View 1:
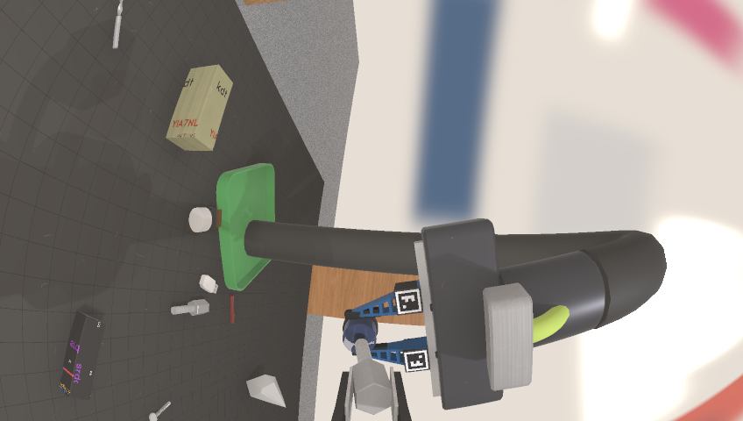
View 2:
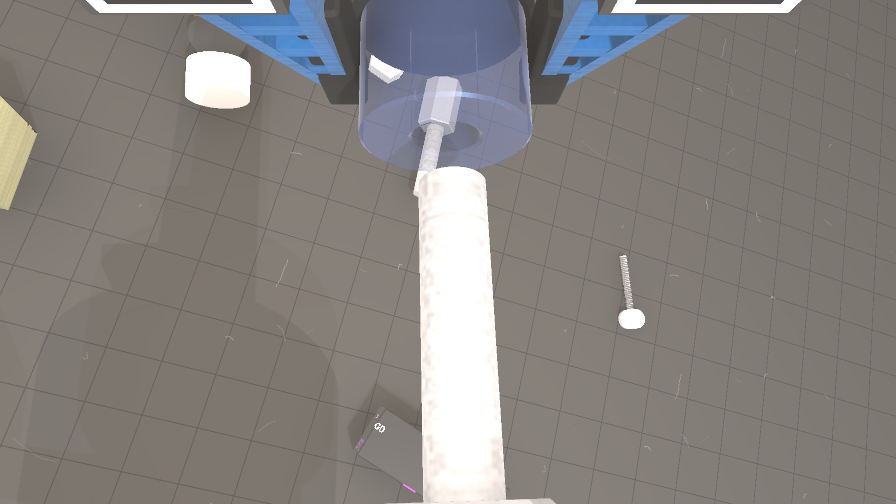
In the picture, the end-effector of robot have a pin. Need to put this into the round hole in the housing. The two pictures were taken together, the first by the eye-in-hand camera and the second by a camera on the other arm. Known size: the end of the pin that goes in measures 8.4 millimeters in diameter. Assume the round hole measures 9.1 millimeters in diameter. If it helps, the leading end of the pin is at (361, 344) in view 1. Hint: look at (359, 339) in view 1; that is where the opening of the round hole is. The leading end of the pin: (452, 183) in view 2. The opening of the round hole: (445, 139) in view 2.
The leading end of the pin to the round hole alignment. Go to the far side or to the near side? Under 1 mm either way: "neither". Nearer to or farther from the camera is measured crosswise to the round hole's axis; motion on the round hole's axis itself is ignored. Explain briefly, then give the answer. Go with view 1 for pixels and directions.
View 1: tip at (361, 344), round hole at (359, 339)
View 2: tip at (452, 183), round hole at (445, 139)
Let g be the gap along the axis, d the offset away from view 1's camera, and s the offset to the right in view 1
s ≈ 1.5 mm
In view 1 it looks 3.1 mm out along the axis: 0.42 g + 0.91 d - 0.01 s = 3.1
In view 2 it looks 5.5 mm out along the axis: 0.9 g + 0.11 d - 0.43 s = 5.5
Solving: g = 6.8 mm, d = 0.3 mm
=> neither
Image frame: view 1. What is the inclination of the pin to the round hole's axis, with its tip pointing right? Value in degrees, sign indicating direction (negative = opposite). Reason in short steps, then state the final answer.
Tip at (361, 344)
50 mm back along its center line: (370, 386)
If it were straight, that would be at (358, 387)
The difference has a component of 12.7 px right
At about 2.08 px/mm, that's 12.7 / 2.08 = 6.1 mm
Its tail end leans asin(6.1 / 50) = 7° that way, so its tip points left
=> -7
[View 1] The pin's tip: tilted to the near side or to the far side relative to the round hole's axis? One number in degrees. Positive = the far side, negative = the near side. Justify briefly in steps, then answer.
If it were straight, the pin would be seen about 26° from end-on
It's seen about 26° from end-on
Its tail end leans 26 - 26 = 0°
=> 0
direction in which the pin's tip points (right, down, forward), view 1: [-0.12, 0.01, 0.99]
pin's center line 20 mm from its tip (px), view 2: (458, 340)
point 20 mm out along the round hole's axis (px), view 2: (448, 289)
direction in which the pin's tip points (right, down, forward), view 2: [-0.03, -0.92, 0.38]
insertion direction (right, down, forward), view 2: [-0.02, -0.96, 0.27]
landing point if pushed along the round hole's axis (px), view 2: (450, 134)
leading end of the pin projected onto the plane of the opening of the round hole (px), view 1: (361, 339)
